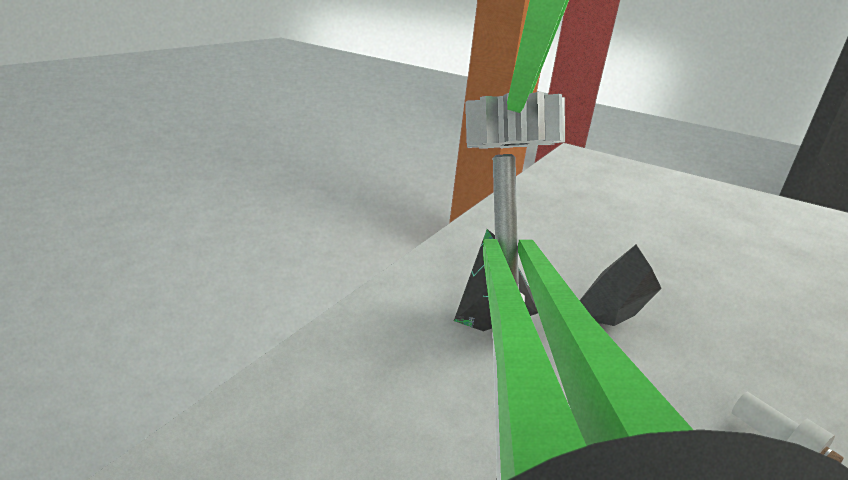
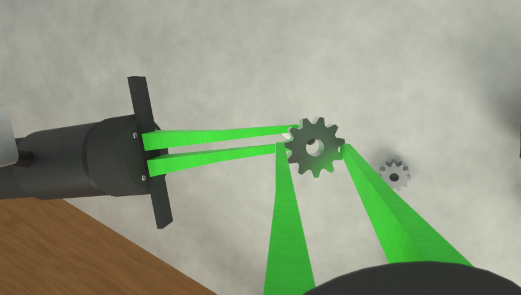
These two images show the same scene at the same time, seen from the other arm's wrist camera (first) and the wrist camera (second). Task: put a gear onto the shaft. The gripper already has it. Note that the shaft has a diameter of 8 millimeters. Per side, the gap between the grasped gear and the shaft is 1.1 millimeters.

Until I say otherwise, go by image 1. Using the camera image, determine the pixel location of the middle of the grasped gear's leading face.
(514, 144)

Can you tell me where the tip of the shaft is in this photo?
(503, 154)

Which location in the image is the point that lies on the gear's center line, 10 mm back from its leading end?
(514, 115)

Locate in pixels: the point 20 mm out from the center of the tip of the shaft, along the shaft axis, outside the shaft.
(502, 97)

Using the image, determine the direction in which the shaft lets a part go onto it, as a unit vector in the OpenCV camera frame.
[0.04, 1.00, 0.07]

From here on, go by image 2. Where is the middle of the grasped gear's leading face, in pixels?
(310, 145)

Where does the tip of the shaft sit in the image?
(310, 138)

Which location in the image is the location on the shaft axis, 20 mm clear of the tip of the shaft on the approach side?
(317, 140)

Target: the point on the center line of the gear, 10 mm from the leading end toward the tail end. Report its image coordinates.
(313, 146)

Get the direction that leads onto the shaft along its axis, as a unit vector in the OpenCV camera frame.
[-0.04, -0.08, 1.00]

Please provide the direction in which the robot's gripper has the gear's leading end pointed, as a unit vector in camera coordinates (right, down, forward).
[-0.01, -0.08, 1.00]

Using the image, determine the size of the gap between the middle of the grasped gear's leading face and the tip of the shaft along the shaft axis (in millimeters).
3.4

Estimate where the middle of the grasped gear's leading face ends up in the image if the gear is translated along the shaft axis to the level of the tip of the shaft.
(309, 144)

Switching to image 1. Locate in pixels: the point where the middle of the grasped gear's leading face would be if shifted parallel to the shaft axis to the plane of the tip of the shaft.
(515, 154)

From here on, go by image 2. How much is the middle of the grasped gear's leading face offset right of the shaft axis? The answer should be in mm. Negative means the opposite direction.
-0.5

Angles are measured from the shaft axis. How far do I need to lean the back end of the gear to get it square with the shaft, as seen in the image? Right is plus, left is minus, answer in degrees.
2°

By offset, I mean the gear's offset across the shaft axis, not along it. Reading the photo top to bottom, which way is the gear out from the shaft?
Toward the bottom

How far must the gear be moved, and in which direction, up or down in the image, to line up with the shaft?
3.9 mm up
